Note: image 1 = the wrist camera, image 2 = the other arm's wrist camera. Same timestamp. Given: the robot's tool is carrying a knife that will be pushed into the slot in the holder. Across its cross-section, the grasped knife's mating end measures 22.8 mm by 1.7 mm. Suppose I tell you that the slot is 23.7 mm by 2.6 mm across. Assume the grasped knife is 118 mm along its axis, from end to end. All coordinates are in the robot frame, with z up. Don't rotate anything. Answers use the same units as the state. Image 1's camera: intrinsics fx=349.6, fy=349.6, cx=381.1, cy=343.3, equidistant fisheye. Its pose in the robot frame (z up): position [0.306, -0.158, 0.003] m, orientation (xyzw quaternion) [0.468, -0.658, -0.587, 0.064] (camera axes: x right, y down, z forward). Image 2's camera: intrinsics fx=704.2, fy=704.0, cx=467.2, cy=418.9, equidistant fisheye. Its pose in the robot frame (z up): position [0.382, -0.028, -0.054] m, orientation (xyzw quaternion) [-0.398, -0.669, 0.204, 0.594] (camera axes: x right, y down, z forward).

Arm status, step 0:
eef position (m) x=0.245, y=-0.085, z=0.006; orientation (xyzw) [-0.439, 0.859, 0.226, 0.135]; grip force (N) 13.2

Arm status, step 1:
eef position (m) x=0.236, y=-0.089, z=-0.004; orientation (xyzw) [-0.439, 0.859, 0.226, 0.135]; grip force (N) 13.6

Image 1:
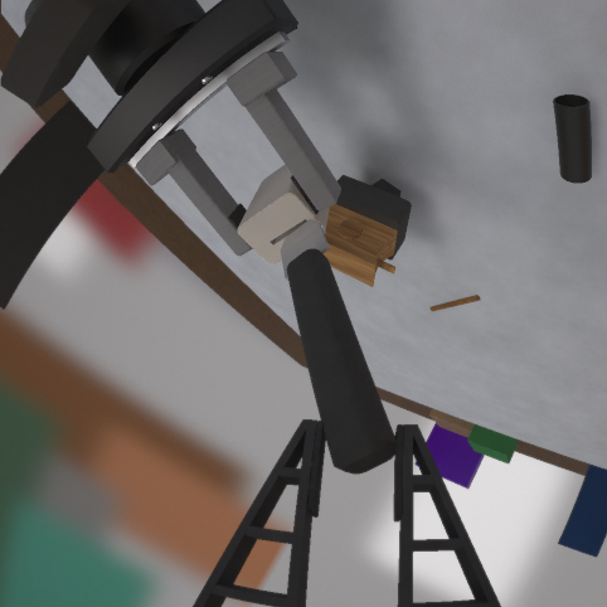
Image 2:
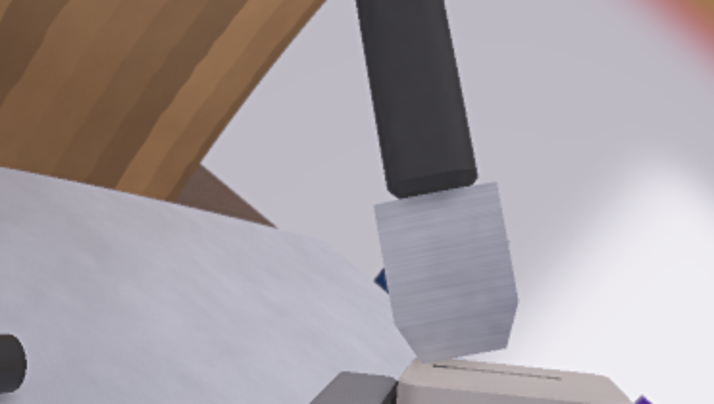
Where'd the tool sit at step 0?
x=0.245, y=-0.085, z=0.006
